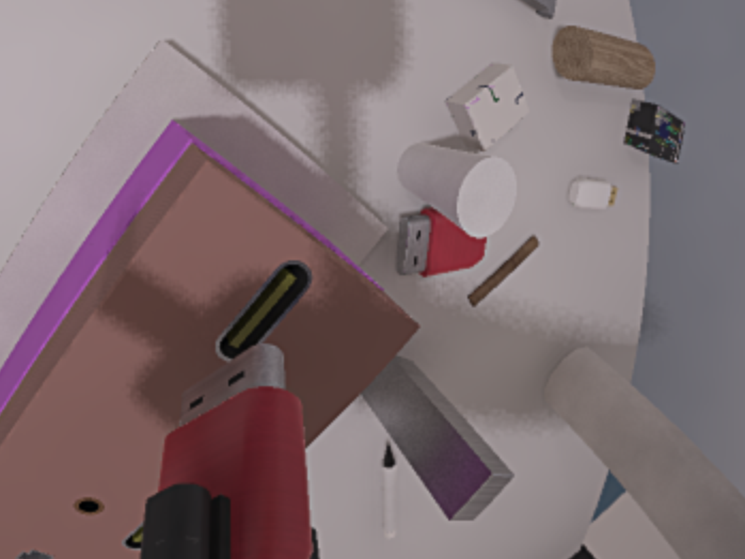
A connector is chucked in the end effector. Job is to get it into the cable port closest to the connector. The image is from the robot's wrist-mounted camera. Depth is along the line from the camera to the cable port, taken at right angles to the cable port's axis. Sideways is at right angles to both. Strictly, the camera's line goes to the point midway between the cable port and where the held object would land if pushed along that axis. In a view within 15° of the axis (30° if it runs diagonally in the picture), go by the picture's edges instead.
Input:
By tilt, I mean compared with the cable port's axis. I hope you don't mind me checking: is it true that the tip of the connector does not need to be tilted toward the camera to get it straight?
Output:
Yes
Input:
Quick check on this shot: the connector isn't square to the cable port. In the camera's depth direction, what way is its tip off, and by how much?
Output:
Toward the camera, 9°
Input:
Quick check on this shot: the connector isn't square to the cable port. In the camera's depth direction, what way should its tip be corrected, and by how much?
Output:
Away from the camera, 9°
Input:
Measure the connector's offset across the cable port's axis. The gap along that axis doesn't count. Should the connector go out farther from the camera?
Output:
No
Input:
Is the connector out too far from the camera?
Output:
Yes
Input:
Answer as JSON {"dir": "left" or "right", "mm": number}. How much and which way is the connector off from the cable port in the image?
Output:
{"dir": "left", "mm": 12.4}
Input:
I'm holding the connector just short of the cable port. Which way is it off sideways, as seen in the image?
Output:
Left.
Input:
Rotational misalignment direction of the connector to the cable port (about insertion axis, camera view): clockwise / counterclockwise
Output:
clockwise
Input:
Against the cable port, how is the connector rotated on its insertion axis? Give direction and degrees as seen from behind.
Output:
Clockwise 2°
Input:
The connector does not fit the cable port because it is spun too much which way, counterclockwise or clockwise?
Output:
clockwise
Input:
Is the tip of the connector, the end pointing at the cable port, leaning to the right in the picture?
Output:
Yes
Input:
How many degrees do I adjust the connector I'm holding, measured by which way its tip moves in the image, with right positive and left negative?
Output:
-18°
